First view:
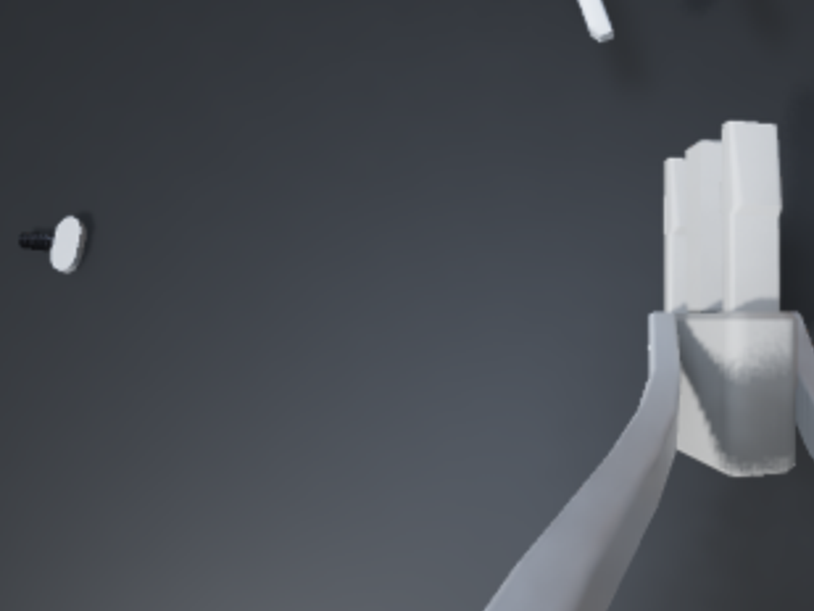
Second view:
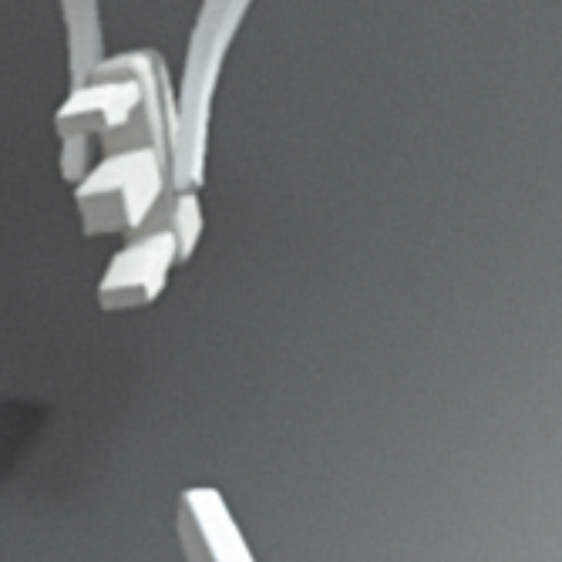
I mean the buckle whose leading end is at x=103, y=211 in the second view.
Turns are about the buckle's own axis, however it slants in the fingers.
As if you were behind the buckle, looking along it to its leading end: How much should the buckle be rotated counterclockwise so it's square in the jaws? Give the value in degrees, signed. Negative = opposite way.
15.4
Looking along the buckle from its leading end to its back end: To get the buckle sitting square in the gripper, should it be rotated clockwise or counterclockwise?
clockwise
